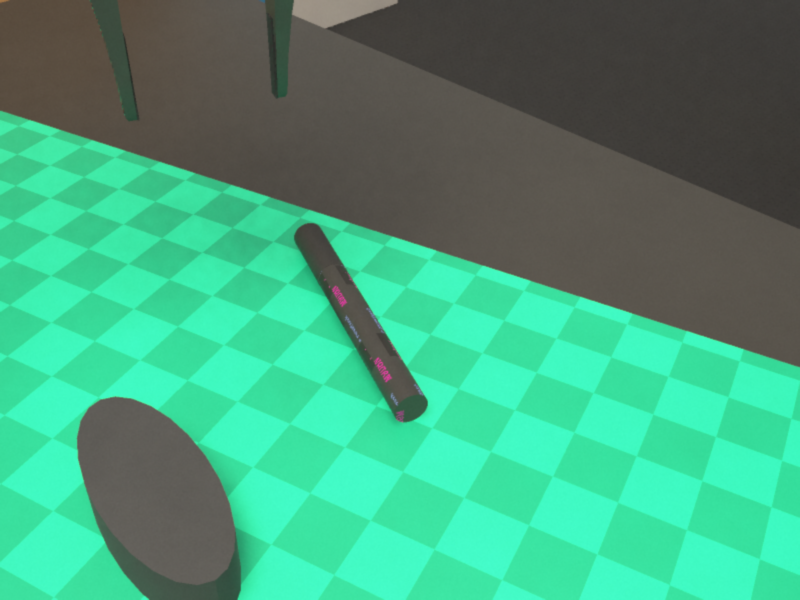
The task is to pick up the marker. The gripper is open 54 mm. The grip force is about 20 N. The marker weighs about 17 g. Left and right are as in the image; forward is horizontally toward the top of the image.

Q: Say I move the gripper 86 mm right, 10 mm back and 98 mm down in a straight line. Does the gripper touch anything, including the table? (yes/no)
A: no
